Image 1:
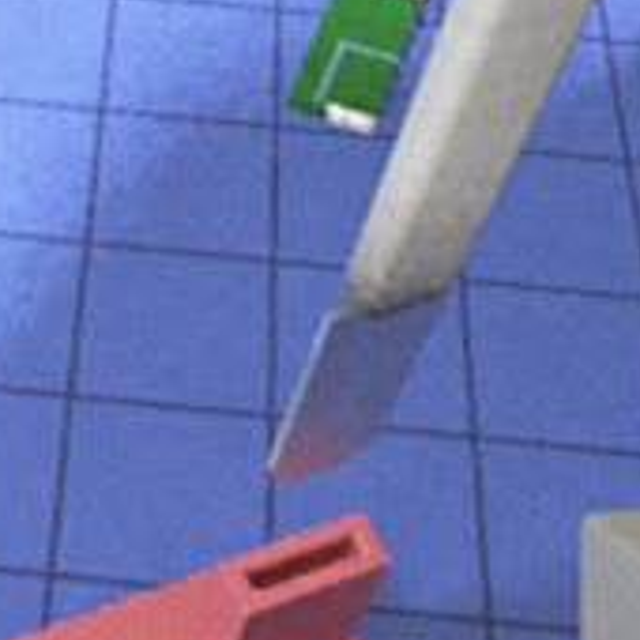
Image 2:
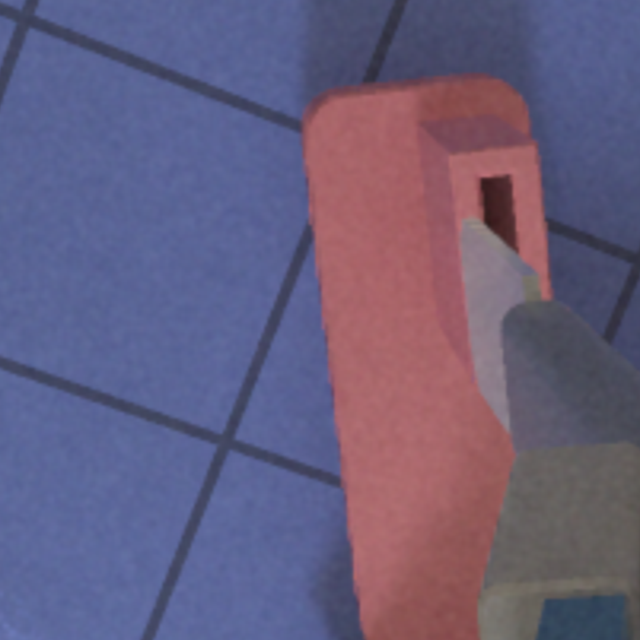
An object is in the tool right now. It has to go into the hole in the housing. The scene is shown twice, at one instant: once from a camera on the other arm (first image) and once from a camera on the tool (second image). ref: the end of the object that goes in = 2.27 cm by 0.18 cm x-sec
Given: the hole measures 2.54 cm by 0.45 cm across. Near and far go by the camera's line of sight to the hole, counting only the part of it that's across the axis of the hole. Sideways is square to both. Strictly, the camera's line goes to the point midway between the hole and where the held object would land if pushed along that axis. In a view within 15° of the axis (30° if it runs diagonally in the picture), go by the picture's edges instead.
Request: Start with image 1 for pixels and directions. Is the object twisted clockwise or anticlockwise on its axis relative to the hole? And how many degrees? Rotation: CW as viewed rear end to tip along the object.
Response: 0°
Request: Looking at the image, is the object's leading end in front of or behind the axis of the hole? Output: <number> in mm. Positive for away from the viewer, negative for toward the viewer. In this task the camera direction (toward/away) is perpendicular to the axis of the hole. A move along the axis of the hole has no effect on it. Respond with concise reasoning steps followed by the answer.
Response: Image 1: tip at [313, 472], hole at [306, 562]
Image 2: tip at [468, 294], hole at [505, 263]
Let g be the gap along the axis, d the offset away from image 1's camera, and s the offset to the right in image 1
s ≈ -5.6 mm
In image 1 it looks 16.5 mm out along the axis: 0.5 g + 0.86 d + 0.02 s = 16.5
In image 2 it looks -0.1 mm out along the axis: 0.21 g - 0.97 d - 0.12 s = -0.1
Solving: g = 23.2 mm, d = 5.8 mm
=> 5.8
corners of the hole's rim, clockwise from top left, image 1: [246, 573], [354, 533], [365, 551], [256, 591]
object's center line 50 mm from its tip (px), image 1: [383, 314]
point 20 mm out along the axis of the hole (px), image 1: [327, 514]
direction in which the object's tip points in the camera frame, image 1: [-0.04, 0.49, 0.87]
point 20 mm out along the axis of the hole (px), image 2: [526, 287]
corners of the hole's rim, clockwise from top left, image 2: [480, 178], [511, 175], [528, 347], [498, 351]
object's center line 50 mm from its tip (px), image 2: [533, 370]
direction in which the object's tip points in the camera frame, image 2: [-0.19, -0.19, 0.96]
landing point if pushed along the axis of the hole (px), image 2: [449, 266]
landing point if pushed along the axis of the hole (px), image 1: [290, 529]
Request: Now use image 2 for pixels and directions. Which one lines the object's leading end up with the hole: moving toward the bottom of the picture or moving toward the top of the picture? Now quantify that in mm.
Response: up, 0.2 mm
